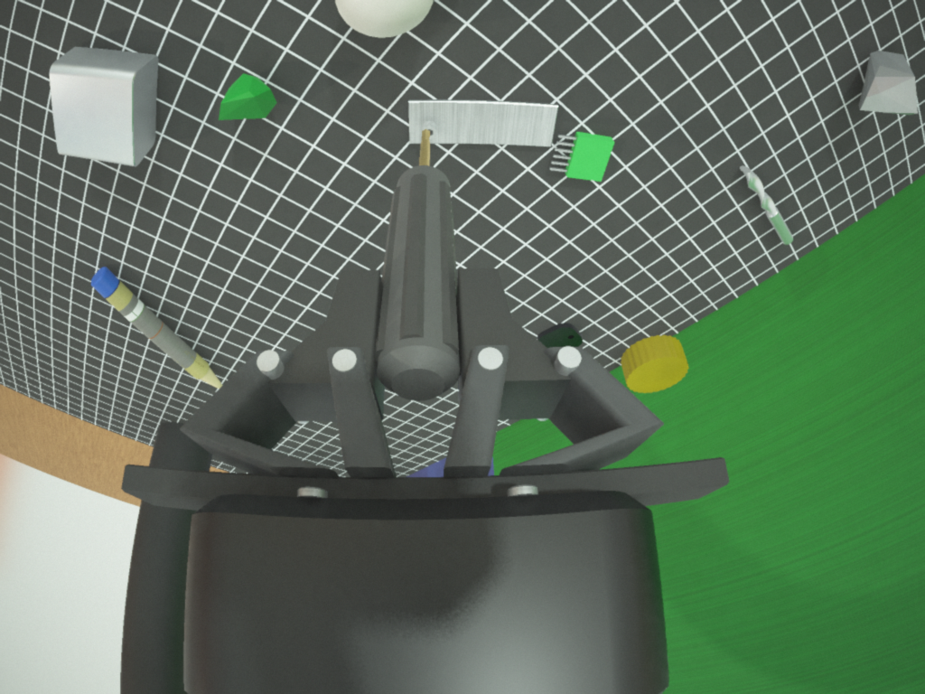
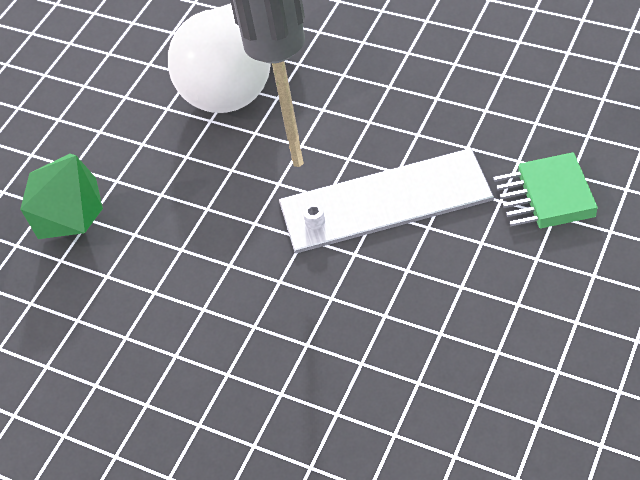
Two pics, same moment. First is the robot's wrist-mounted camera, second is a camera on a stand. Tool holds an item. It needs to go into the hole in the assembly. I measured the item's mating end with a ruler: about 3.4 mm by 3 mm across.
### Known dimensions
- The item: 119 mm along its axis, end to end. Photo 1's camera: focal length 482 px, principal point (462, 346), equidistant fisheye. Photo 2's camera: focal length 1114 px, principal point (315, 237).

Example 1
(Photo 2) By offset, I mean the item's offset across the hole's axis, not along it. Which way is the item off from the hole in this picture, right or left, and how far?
Left, 2 mm

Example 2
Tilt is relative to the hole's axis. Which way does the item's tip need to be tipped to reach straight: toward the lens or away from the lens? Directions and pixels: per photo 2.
Away from the lens, by 5.3°.

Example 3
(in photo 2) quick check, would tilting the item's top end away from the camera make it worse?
yes

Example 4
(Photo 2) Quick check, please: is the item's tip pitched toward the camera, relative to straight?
Yes

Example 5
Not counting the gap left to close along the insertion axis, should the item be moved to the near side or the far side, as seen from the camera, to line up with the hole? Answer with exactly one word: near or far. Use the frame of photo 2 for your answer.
near

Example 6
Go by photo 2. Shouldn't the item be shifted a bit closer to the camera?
Yes
